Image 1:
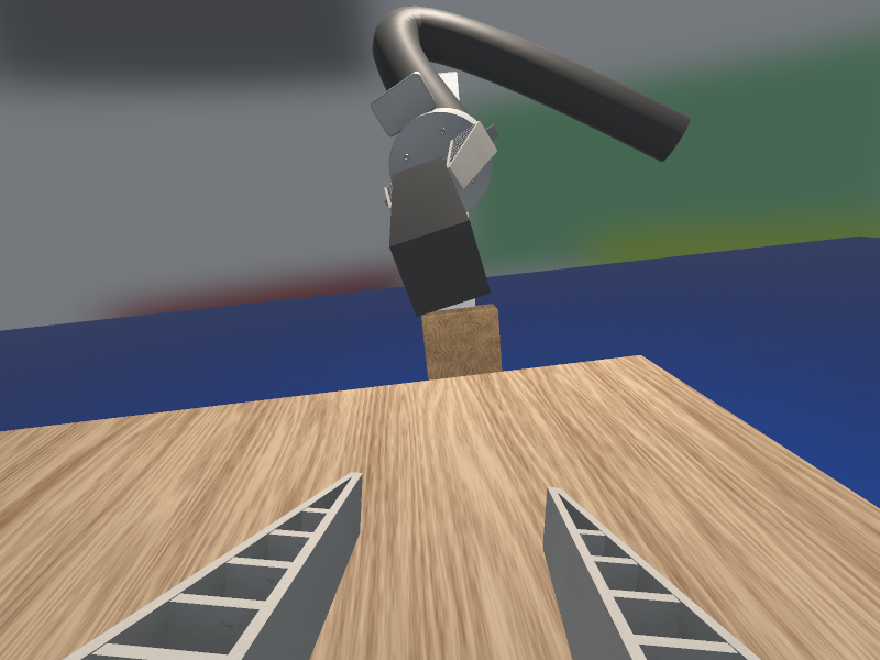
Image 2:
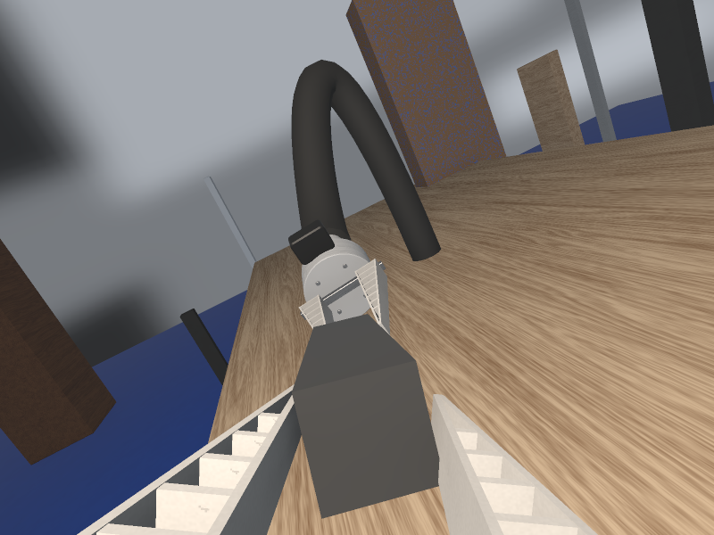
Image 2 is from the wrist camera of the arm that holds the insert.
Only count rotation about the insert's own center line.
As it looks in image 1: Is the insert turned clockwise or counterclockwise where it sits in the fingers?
Clockwise

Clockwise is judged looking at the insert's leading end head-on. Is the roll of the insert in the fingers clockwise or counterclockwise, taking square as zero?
Clockwise
